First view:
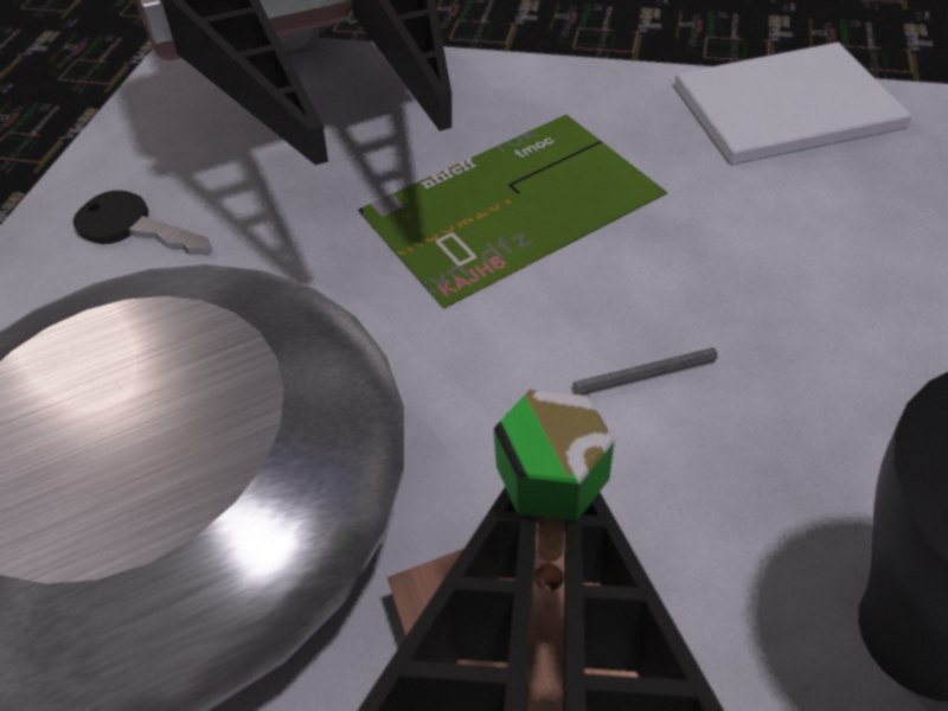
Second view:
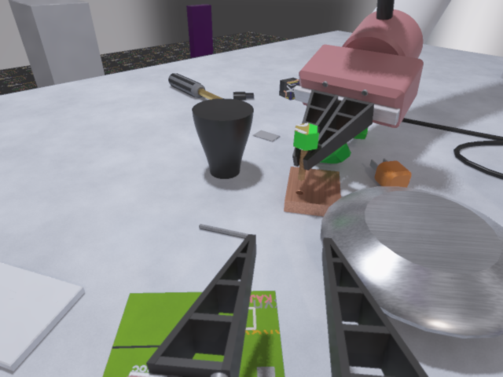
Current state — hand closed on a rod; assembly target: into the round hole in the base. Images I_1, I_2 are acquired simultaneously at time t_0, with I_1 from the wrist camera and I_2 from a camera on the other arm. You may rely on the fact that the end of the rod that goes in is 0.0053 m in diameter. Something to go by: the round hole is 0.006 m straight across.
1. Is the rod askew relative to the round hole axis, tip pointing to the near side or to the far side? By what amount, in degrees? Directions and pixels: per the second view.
0°
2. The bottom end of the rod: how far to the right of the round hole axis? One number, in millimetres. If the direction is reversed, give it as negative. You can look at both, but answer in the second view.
0
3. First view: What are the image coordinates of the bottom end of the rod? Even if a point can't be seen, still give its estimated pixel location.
(550, 551)
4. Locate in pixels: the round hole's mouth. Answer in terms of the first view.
(549, 576)
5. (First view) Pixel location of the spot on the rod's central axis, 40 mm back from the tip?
(553, 443)
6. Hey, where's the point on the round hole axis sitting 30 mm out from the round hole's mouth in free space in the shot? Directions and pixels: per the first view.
(551, 508)
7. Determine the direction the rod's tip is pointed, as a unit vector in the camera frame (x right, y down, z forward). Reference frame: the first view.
[0.06, 0.63, 0.77]
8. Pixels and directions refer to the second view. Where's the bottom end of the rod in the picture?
(301, 179)
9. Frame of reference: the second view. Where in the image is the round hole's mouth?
(299, 192)
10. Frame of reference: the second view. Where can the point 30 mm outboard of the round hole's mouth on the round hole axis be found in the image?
(303, 159)
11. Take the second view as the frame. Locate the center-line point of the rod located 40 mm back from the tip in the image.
(306, 132)
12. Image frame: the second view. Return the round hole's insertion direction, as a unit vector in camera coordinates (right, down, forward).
[-0.02, 0.83, 0.56]
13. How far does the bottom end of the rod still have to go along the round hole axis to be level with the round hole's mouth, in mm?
12 mm
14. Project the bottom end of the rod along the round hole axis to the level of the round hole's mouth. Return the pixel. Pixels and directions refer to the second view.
(299, 192)
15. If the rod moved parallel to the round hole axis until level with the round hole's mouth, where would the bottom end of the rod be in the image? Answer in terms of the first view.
(549, 576)
